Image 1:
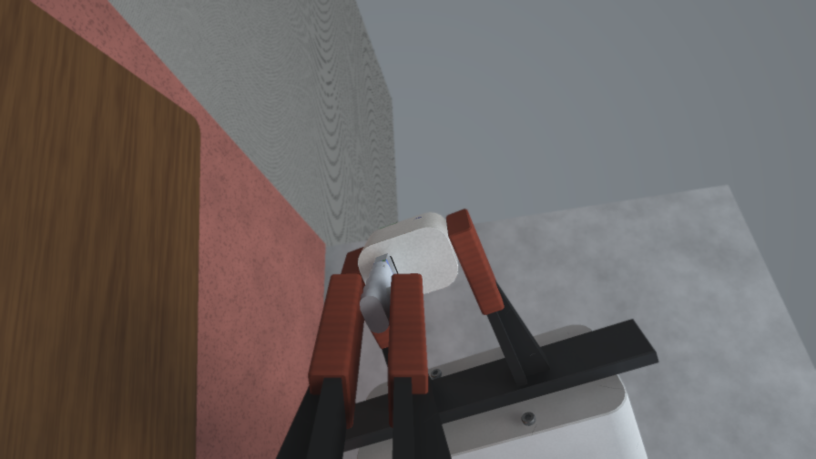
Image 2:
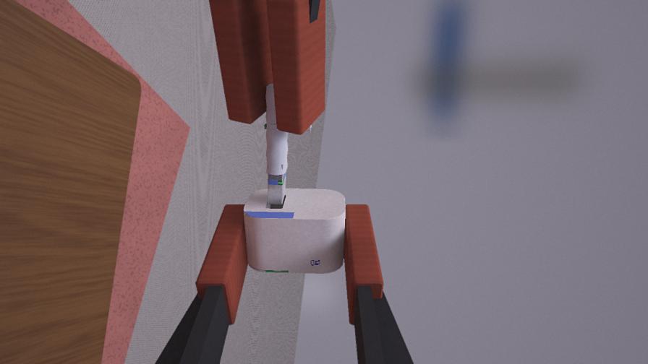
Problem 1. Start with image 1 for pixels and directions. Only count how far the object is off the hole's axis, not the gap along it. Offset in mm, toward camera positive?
1.2 mm
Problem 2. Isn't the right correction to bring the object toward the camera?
No
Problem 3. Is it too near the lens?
Yes
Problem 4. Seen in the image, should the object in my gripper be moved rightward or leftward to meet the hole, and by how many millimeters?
Rightward, 0.9 mm
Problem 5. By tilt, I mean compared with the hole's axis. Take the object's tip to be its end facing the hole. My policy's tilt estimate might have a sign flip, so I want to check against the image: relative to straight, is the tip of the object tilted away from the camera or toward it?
The tip is tilted away from the camera.
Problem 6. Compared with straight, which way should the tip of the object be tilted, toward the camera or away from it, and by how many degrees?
Toward the camera, 2.3°
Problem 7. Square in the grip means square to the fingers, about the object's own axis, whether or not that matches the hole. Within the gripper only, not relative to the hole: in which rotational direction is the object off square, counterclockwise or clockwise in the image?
Counterclockwise
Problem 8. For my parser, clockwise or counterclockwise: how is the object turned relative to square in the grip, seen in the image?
counterclockwise
